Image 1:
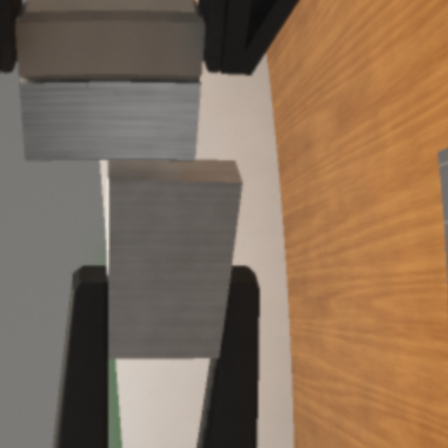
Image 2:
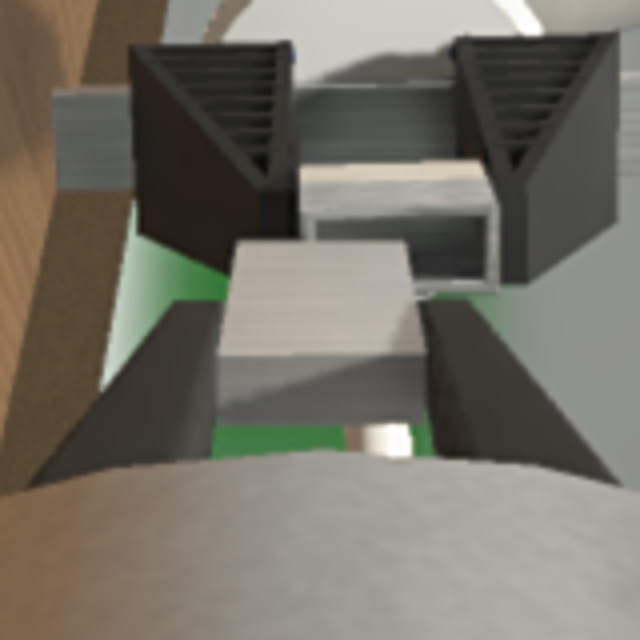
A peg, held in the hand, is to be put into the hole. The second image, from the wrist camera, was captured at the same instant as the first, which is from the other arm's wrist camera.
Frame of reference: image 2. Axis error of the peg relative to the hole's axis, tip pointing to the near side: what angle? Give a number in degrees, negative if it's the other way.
0
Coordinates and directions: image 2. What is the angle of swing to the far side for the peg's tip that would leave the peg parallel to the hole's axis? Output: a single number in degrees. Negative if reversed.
0
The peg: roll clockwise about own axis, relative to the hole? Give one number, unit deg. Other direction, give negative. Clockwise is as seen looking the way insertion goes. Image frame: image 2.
1
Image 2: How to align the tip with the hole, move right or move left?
right
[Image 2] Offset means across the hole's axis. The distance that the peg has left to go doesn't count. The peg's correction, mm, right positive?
10 mm
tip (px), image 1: (173, 169)
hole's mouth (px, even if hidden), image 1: (110, 143)
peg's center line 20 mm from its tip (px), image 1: (167, 267)
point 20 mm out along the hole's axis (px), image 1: (110, 244)
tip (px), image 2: (321, 270)
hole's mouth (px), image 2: (399, 251)
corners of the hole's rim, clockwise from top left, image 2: (313, 221), (484, 217), (484, 281), (315, 285)
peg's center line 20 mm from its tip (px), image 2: (321, 325)
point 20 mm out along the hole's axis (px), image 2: (408, 302)
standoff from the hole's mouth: 4 mm
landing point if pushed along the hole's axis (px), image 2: (321, 260)
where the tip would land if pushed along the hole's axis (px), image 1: (175, 146)
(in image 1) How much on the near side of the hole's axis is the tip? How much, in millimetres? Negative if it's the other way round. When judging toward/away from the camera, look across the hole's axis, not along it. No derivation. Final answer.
0
